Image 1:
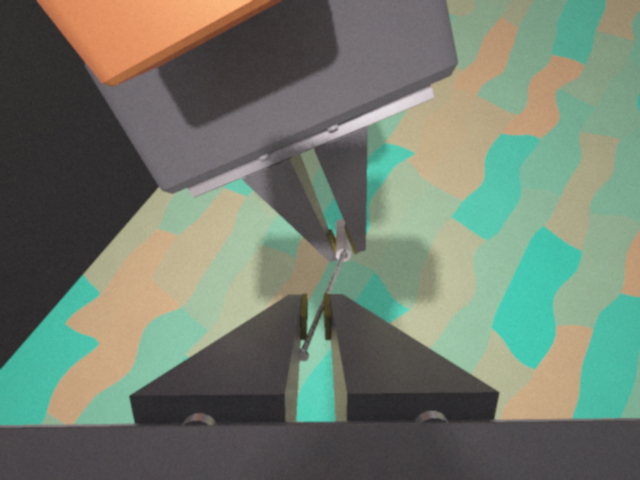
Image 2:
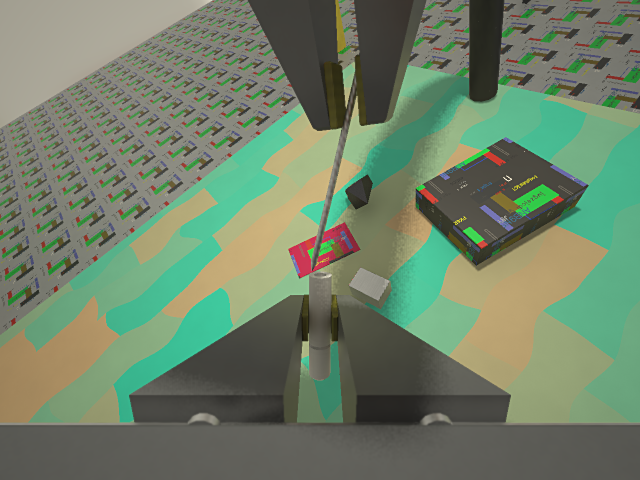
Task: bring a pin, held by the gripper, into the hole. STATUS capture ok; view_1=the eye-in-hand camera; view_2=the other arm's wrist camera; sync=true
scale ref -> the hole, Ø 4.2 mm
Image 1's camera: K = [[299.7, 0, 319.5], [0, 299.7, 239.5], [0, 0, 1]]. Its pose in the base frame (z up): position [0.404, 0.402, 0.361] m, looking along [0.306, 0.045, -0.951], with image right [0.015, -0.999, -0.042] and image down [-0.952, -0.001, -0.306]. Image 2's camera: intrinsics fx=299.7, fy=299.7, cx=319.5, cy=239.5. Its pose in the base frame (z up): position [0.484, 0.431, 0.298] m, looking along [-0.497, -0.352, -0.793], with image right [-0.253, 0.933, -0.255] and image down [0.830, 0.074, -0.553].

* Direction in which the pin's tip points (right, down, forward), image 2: [-0.22, 0.94, 0.27]
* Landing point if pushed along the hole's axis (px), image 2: (311, 279)
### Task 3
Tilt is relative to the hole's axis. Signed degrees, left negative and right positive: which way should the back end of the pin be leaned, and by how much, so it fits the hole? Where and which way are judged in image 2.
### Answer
-12°
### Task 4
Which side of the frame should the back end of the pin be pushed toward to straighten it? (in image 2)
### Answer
Left
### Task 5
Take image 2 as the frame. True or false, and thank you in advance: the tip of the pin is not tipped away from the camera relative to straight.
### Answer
False
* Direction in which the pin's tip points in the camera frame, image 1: [0.27, -0.46, 0.85]
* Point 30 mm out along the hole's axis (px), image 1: (345, 291)
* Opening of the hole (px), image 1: (343, 255)
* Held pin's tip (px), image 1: (345, 248)
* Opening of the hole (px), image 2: (320, 274)
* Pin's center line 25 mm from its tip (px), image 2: (329, 194)
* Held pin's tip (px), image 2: (311, 270)
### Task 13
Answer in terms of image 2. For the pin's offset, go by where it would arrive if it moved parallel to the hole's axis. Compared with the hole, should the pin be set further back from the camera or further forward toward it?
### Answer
Further back
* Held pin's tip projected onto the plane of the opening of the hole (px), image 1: (345, 246)
